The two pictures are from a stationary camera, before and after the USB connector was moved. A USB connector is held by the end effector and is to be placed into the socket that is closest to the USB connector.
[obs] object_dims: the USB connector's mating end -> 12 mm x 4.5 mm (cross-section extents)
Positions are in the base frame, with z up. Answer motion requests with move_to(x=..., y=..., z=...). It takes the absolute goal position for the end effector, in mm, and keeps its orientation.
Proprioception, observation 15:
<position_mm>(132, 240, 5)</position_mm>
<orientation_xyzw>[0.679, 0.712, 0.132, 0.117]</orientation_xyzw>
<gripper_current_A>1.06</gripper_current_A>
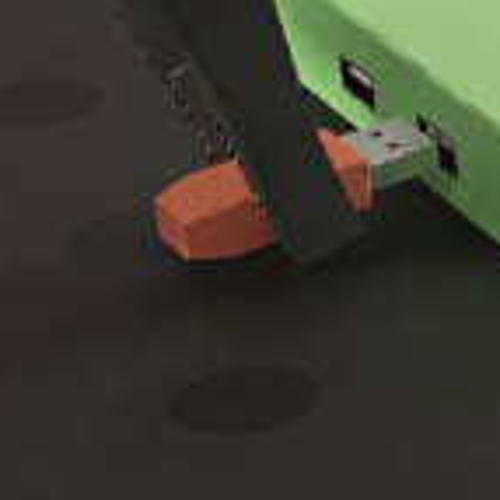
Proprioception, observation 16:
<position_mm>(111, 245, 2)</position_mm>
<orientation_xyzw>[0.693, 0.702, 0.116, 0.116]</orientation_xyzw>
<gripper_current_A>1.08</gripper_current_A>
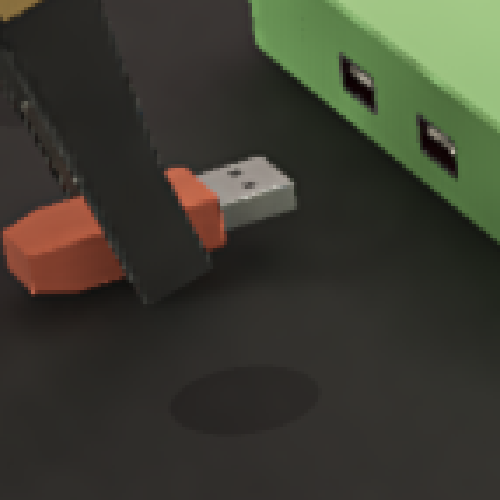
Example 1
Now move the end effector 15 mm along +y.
move_to(x=111, y=260, z=2)
